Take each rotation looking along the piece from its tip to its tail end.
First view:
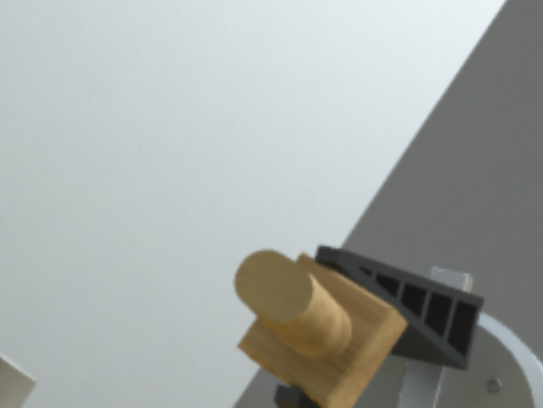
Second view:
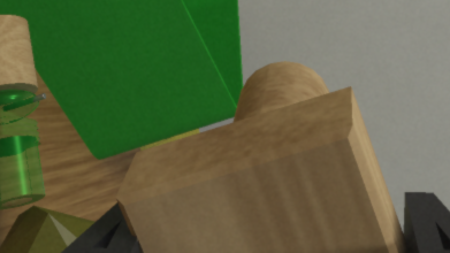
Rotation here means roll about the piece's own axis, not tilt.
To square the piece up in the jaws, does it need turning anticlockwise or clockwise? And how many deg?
19.2° anticlockwise
